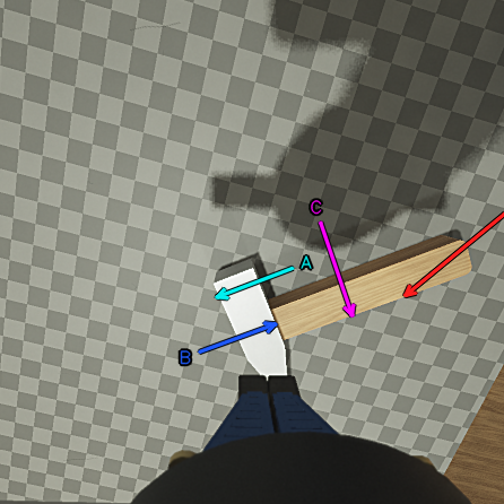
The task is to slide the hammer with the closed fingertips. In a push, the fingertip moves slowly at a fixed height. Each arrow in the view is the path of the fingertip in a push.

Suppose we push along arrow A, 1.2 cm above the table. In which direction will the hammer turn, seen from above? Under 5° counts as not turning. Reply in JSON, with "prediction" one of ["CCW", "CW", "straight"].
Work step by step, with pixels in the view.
The push goes from [292, 268] to [217, 297].
In the view, it goes mostly left.
The center of mass is at [264, 320].
The push's line passes above the center of mass.
Pushing left, above the center of mass, turns it counterclockwise.
Answer: {"prediction": "CCW"}
